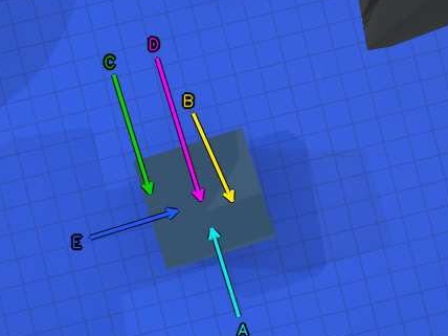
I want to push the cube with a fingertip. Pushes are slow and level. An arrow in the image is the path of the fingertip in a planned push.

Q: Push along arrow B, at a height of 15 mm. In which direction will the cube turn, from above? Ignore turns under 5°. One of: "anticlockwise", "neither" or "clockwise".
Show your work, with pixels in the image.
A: The push goes from [193, 114] to [231, 200].
In the image, it goes mostly down.
The center of mass is at [202, 202].
The push's line passes right of the center of mass.
Pushing down, right of the center of mass, turns it clockwise.
Answer: clockwise
